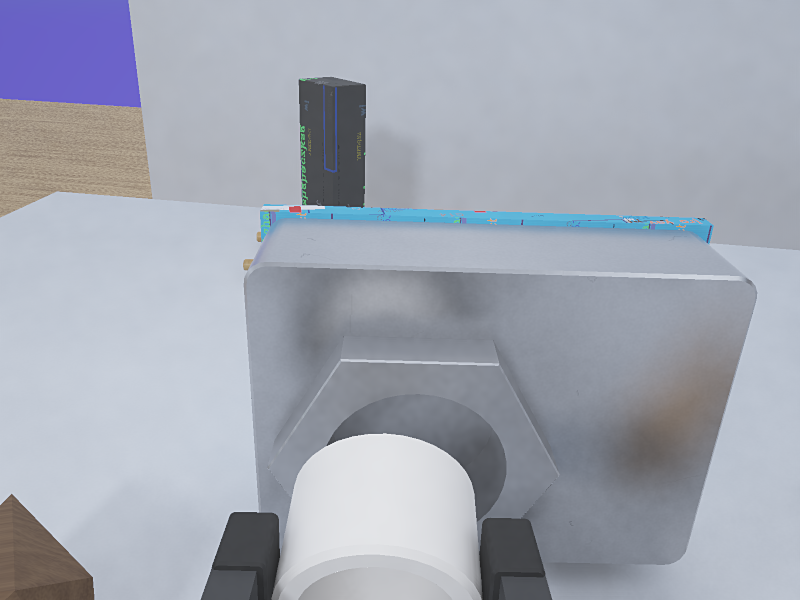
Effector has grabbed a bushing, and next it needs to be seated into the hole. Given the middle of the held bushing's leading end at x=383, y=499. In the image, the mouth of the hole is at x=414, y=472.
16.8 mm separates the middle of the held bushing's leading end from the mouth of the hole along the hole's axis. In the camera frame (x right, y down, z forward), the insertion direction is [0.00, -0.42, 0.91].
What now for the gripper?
Tilt the bushing's back end 8° toward the camera, pivoting on its leading end. Shift the bushing 7.0 mm right and 6.3 mm away from the camera. Then push it straight in.
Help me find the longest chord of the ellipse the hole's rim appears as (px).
184
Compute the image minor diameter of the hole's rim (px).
147
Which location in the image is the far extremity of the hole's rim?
x=413, y=542
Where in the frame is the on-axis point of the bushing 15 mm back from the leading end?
x=380, y=559
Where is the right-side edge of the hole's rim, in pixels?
x=506, y=471
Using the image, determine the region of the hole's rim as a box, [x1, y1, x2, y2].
[322, 394, 506, 541]
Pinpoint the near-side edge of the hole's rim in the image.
x=414, y=394
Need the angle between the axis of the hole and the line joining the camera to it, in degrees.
39
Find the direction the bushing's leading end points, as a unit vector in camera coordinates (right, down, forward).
[0.03, -0.54, 0.84]
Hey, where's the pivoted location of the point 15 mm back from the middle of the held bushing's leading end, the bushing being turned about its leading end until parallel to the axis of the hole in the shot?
x=382, y=552
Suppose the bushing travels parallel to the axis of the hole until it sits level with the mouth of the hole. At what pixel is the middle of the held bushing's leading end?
x=385, y=451
